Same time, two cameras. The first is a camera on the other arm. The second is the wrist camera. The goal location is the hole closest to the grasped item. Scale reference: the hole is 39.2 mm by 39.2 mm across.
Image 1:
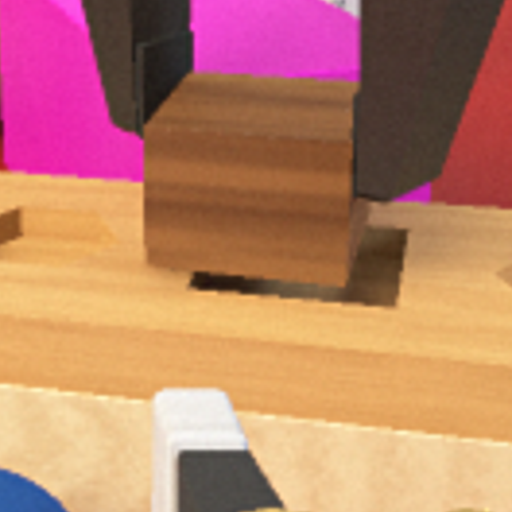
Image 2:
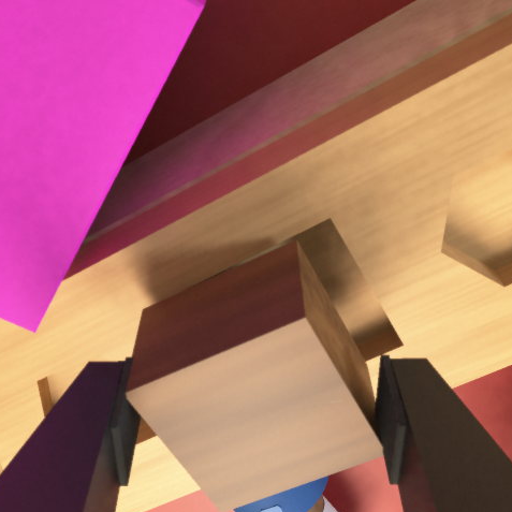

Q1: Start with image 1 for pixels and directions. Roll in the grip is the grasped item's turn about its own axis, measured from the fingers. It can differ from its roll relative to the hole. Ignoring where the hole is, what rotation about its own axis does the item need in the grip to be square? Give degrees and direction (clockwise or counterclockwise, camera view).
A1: 27.0° clockwise
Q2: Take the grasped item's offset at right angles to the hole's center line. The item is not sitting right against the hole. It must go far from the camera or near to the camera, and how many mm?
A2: Near to the camera, by 3 mm.
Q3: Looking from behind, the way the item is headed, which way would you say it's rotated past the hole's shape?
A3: Clockwise.
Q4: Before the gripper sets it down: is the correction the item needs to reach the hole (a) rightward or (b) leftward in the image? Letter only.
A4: a
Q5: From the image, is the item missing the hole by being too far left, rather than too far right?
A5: Yes
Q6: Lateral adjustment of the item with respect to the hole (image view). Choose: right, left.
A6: Right
